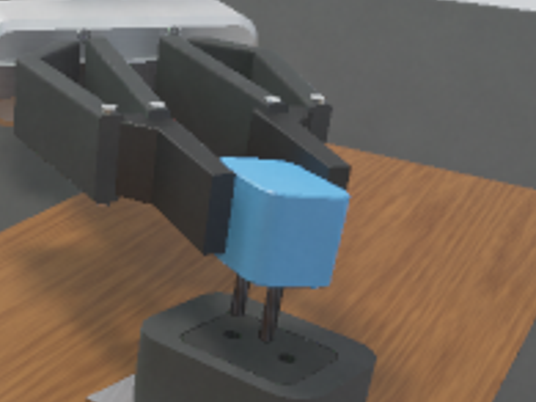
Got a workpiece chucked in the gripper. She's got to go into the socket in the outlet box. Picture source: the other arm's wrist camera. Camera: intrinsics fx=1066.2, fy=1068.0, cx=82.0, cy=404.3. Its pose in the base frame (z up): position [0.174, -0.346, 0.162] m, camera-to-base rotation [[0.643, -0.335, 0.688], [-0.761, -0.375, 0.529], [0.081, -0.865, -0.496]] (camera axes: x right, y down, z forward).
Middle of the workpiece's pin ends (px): (250, 327)
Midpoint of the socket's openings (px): (258, 346)
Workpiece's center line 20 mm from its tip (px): (264, 260)
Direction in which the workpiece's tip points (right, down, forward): [-0.12, 0.90, 0.42]
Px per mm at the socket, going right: 3.5
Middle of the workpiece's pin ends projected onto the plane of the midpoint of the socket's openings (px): (247, 343)
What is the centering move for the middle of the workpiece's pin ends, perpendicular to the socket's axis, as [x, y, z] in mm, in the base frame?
[1.0, -3.2, 0.0]
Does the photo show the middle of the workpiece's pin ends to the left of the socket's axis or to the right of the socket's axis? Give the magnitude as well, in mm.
Left, 3.3 mm
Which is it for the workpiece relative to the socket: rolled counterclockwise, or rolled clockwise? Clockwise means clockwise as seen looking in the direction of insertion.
Clockwise
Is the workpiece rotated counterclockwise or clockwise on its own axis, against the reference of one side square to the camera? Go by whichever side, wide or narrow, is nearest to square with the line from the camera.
Counterclockwise
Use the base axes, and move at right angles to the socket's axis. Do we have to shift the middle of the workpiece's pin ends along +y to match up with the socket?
No
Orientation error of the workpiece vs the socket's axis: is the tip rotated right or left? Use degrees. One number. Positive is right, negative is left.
-1
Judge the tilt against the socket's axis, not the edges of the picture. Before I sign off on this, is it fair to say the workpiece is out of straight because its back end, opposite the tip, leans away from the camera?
Yes
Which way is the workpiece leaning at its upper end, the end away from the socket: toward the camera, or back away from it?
Back away from it
